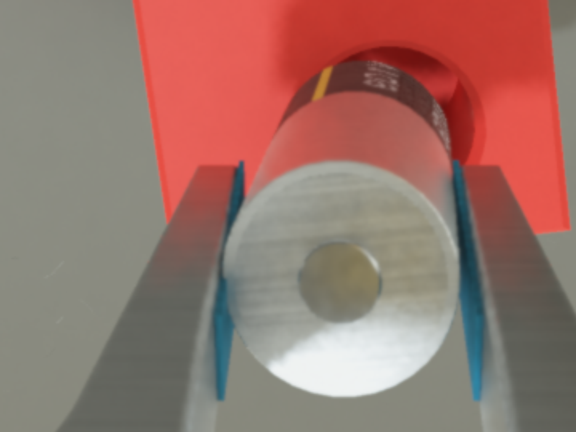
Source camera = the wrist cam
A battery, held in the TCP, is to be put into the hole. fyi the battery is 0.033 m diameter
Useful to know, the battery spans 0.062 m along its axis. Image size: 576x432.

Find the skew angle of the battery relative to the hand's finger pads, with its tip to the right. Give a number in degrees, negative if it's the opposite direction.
+4
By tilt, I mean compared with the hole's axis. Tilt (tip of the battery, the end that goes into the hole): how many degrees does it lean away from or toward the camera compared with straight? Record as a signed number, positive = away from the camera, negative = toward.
7°
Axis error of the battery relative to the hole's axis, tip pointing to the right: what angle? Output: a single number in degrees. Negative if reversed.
+3
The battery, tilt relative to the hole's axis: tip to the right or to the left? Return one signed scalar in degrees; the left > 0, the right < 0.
-3
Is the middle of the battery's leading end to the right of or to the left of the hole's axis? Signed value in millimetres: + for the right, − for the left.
-5.3
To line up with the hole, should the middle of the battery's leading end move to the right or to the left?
Right
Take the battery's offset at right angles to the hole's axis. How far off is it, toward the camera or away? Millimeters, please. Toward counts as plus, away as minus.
+0.6 mm
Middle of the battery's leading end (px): (363, 146)
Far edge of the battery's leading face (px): (368, 231)
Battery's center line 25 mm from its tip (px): (355, 190)
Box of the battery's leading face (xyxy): [277, 60, 450, 231]
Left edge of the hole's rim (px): (304, 136)
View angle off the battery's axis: 17 degrees
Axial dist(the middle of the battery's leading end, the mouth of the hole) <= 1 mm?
No
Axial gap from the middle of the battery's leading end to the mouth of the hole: 7.3 mm
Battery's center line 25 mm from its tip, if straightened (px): (365, 208)
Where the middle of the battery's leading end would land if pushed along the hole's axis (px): (363, 130)
